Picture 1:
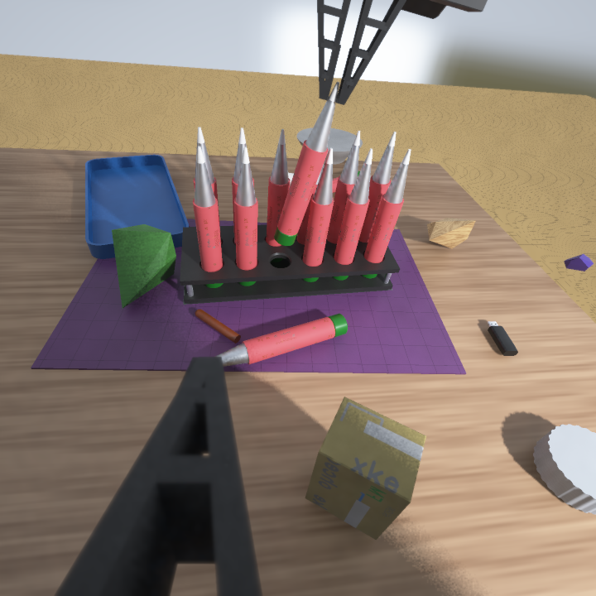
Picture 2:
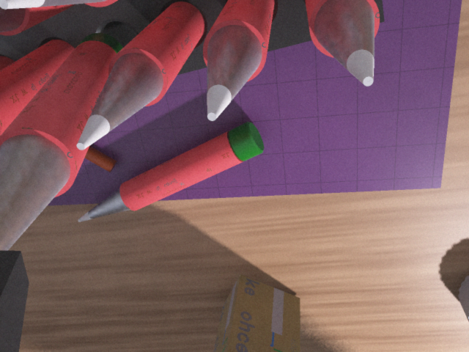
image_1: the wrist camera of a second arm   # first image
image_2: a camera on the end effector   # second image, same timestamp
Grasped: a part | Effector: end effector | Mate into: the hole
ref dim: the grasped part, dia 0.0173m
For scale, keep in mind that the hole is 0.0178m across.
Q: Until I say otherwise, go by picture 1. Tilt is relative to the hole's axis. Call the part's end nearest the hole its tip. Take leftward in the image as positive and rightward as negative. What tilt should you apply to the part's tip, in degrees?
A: -11°
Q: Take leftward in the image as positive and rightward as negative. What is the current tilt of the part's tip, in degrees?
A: 11°
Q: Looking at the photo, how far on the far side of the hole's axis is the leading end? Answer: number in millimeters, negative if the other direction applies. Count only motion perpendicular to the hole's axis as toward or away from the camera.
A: 1.6
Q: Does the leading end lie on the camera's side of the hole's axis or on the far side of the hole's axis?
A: Far side
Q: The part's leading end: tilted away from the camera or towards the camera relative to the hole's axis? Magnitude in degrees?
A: 1 degree towards
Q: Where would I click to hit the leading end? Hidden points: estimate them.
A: (283, 239)
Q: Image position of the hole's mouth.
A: (280, 260)
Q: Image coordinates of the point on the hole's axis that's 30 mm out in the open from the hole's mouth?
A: (282, 232)
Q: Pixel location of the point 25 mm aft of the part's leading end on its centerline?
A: (292, 215)
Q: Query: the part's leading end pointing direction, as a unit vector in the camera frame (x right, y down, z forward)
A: [-0.29, 0.65, 0.70]
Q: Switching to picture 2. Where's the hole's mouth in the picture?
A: (118, 43)
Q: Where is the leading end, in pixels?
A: (102, 55)
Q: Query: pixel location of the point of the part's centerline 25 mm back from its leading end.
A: (88, 77)
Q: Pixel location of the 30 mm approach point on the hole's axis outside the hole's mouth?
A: (90, 67)
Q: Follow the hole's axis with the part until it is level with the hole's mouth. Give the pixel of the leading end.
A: (121, 39)
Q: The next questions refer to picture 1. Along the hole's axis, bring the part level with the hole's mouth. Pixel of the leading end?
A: (282, 259)
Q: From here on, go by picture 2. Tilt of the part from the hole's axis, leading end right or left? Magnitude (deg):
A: 11 degrees left
